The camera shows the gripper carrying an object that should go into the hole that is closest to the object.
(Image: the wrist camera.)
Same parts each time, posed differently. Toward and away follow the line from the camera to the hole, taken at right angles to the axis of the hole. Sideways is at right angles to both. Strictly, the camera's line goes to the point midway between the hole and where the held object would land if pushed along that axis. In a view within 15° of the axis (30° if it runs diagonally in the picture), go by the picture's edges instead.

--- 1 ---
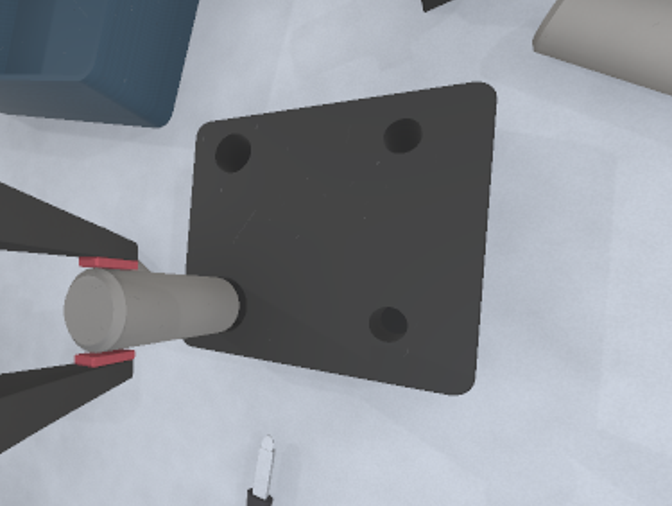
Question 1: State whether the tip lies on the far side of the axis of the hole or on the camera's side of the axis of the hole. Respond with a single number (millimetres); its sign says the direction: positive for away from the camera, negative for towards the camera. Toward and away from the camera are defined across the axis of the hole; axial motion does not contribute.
0.0
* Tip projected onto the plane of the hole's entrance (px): (220, 304)

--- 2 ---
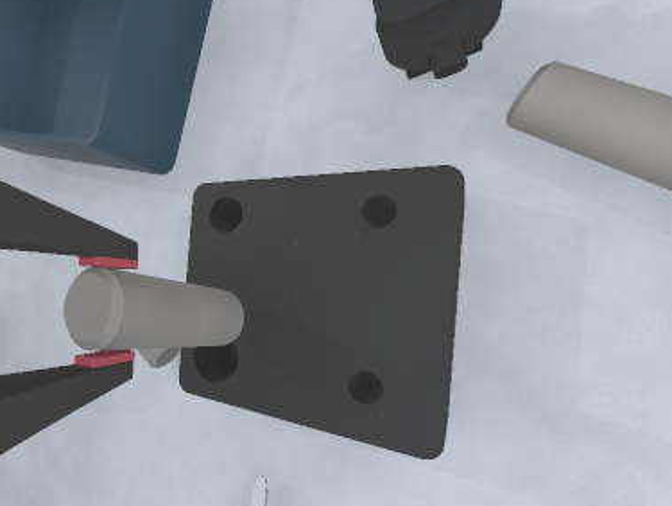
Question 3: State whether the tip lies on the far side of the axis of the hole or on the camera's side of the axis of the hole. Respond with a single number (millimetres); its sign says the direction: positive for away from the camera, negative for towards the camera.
-13.7
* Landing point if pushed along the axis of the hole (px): (237, 316)

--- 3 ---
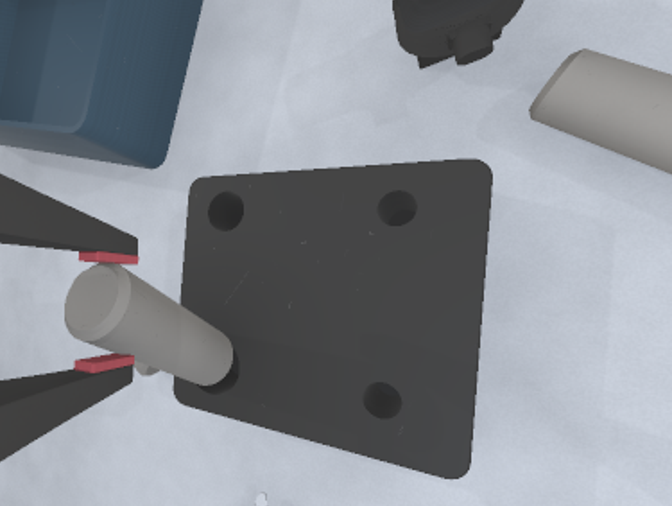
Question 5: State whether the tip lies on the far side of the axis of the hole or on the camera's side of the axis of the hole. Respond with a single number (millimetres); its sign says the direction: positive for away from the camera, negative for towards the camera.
-1.7
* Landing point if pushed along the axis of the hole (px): (214, 356)

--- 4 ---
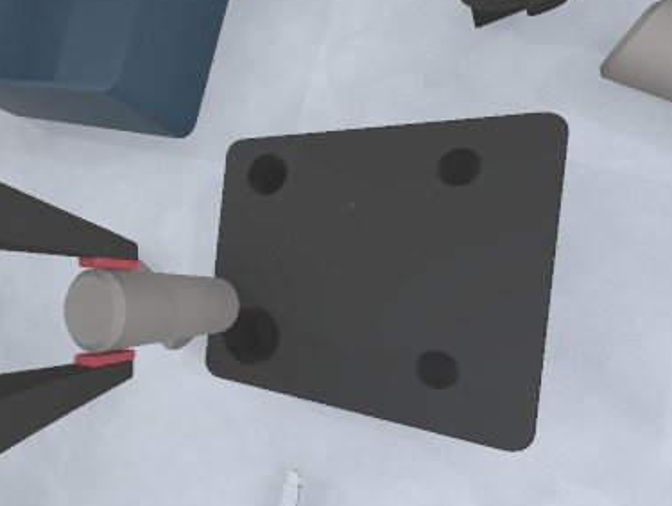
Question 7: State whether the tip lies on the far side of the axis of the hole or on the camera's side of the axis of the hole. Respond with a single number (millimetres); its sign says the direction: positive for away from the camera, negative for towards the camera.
11.0
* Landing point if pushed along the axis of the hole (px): (218, 304)

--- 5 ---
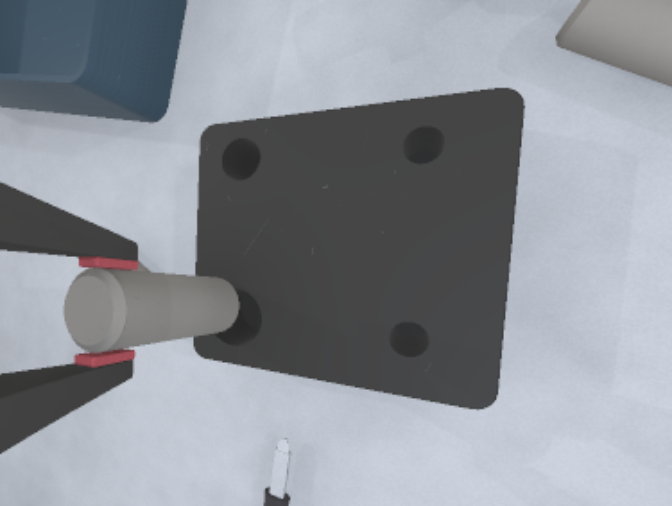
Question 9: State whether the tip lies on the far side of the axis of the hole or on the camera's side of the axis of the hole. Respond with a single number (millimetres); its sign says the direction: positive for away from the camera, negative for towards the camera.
4.0
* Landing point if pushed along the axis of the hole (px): (220, 303)

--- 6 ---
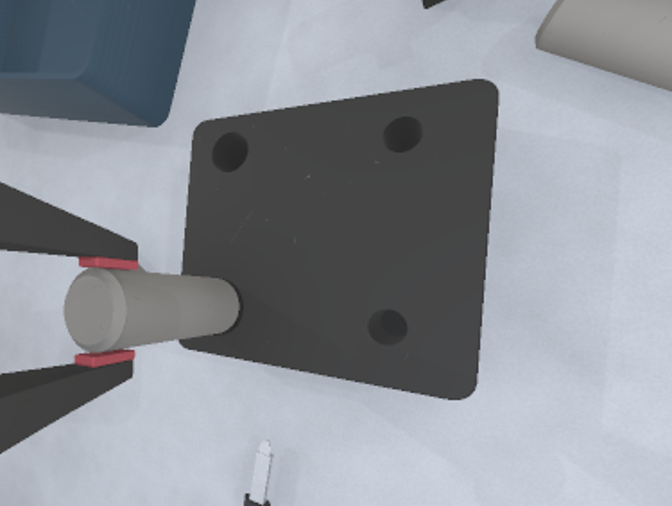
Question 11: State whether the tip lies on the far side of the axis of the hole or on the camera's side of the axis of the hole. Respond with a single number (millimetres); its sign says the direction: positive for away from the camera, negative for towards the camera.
0.1
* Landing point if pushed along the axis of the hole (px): (216, 305)

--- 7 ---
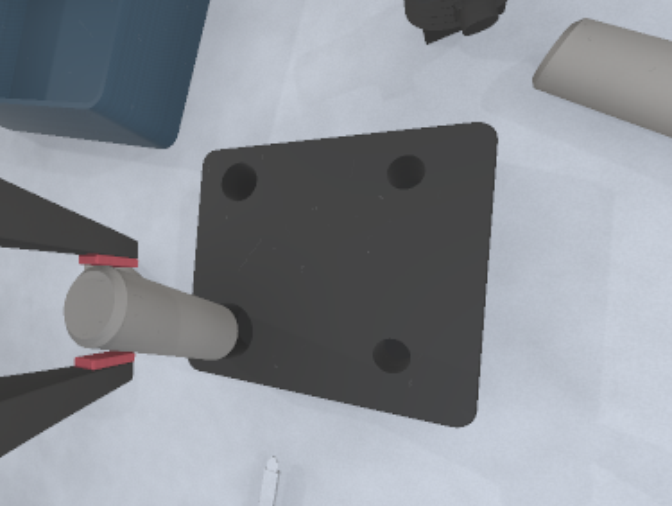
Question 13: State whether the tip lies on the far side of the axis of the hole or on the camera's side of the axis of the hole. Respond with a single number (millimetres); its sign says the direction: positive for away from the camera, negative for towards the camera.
0.6
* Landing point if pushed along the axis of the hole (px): (225, 330)
